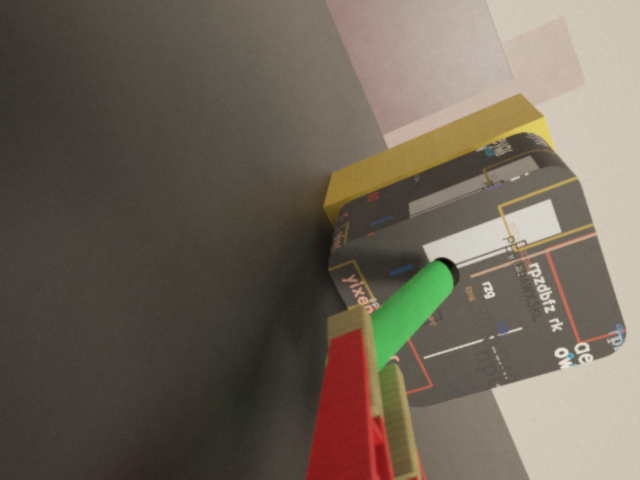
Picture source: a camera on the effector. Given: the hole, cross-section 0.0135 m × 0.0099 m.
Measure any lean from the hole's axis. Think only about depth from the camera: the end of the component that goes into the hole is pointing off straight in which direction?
Away from the camera
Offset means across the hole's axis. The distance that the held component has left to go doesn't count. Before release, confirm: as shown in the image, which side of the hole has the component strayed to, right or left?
Left
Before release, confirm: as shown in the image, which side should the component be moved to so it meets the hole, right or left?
Right
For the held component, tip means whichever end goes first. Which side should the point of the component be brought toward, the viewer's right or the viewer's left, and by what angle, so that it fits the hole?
The viewer's left, 23°
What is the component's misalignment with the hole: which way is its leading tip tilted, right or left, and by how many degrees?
Right, 23 degrees
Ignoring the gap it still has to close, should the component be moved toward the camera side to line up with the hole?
No
